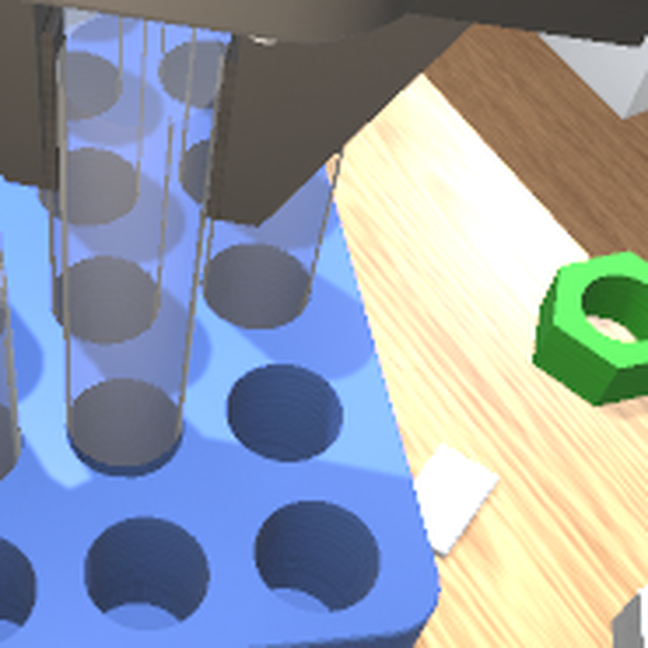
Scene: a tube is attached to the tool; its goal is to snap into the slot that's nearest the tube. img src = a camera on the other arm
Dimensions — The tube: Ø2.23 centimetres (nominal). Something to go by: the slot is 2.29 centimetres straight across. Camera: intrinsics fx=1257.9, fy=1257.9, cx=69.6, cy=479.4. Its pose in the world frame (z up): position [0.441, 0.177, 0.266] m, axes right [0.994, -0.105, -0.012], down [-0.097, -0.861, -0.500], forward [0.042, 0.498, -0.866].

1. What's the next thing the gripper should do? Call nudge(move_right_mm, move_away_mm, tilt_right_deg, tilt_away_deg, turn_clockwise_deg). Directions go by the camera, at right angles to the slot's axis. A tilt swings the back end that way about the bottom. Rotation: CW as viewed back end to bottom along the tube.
nudge(0.2, 0.0, 0, 0, 0)
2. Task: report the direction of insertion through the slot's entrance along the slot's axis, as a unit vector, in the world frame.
[0.00, 0.00, -1.00]
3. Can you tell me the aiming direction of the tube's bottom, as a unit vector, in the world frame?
[0.00, 0.00, -1.00]
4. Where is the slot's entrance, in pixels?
(124, 427)
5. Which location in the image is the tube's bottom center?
(124, 419)
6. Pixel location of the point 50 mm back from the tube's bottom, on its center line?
(132, 247)
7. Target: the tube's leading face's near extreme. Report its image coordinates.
(121, 464)
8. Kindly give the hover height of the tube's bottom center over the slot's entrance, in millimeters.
2.7 mm
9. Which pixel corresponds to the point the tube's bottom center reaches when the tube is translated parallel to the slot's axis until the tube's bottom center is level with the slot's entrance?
(123, 426)
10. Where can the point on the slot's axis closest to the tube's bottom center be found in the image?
(124, 419)
